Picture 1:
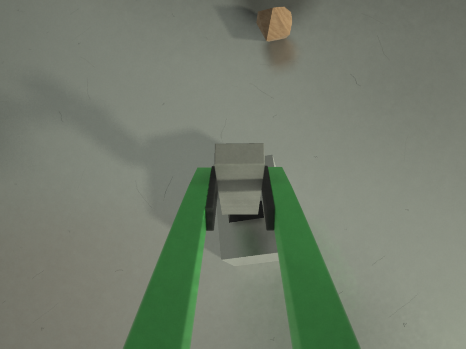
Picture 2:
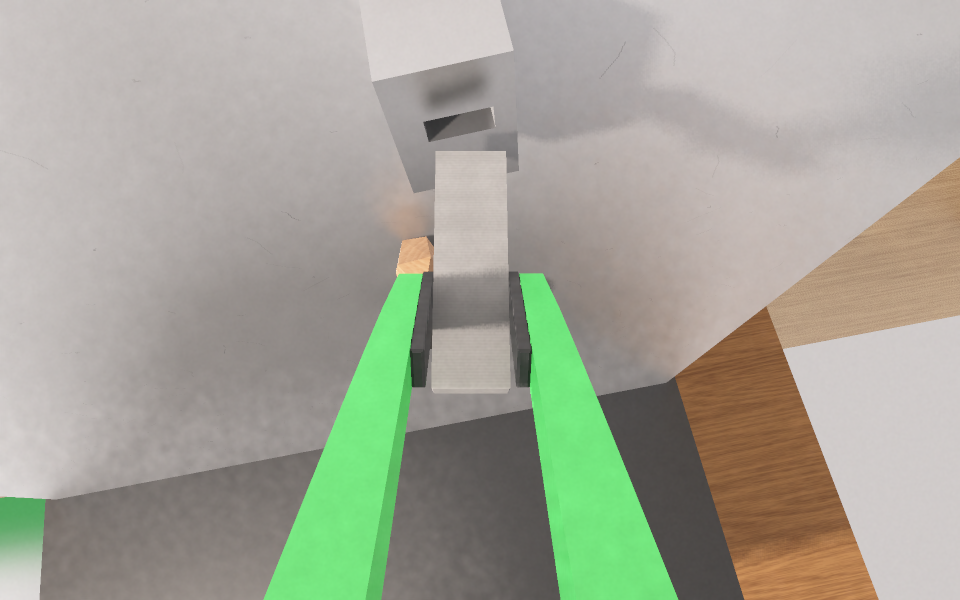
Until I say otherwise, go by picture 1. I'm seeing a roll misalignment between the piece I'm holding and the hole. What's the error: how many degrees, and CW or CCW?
5.2° CW
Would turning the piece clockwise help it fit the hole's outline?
No.
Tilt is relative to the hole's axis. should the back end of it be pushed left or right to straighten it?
left
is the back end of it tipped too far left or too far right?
right
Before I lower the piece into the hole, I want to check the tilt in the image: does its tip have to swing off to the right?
Yes
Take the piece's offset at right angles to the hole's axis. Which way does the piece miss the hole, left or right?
left
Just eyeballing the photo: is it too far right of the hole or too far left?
It's too far left.
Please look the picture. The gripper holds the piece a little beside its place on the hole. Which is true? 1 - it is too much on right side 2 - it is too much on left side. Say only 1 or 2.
2
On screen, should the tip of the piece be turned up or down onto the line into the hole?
up
